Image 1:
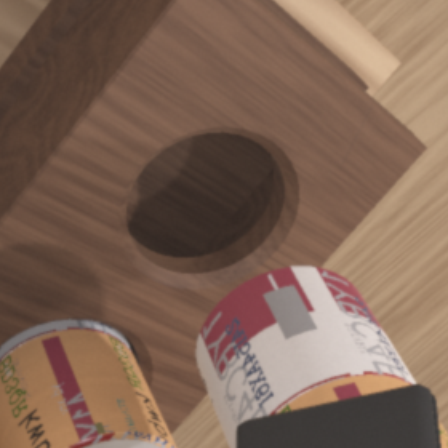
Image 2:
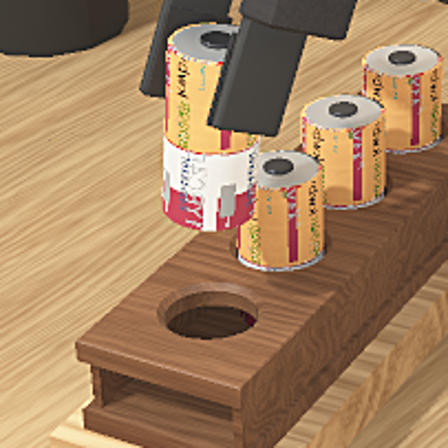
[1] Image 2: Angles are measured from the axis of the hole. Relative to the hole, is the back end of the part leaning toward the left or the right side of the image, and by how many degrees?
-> Toward the right side, 5 degrees
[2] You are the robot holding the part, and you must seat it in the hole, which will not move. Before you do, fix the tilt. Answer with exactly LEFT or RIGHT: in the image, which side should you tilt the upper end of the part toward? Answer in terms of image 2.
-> LEFT
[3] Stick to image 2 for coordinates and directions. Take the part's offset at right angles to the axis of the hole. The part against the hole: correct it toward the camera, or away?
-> toward the camera
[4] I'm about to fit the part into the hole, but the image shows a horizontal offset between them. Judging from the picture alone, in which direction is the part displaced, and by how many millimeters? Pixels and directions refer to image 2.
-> Right, 0.9 mm.
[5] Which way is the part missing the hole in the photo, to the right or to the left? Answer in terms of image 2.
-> It's missing it to the right.
